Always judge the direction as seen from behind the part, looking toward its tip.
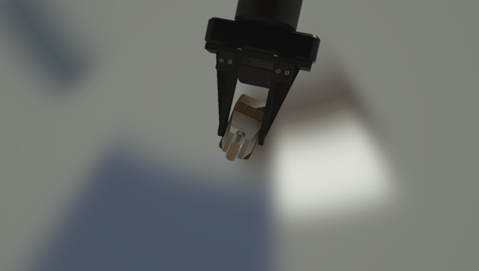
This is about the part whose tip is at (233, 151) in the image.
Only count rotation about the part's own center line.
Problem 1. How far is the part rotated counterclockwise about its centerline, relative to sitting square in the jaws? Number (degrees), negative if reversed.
14
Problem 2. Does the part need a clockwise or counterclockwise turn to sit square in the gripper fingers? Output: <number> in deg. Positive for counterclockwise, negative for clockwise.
-14
